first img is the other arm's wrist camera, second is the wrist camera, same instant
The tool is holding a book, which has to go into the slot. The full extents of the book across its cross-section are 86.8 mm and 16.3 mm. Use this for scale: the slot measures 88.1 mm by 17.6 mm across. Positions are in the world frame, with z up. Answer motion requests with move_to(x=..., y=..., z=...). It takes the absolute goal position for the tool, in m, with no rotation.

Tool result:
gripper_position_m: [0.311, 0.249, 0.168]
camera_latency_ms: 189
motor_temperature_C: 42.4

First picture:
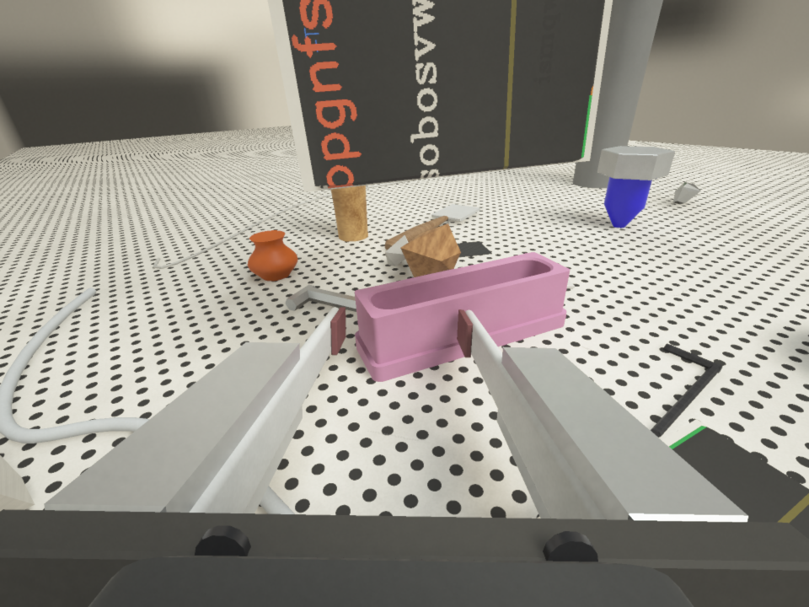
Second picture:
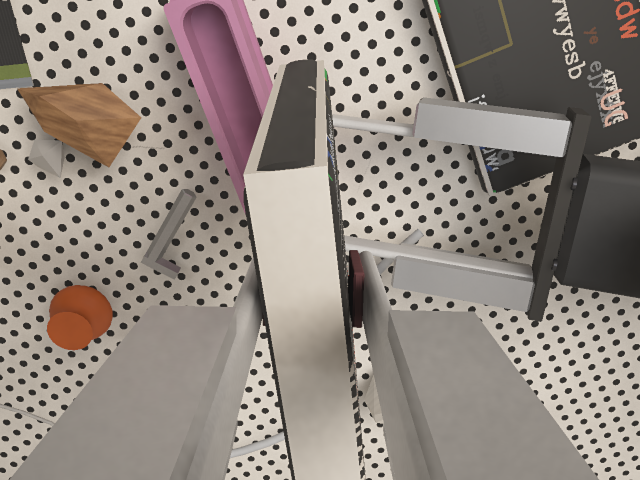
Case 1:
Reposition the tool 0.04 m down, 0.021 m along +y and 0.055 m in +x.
move_to(x=0.366, y=0.270, z=0.128)

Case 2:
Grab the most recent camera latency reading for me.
189 ms
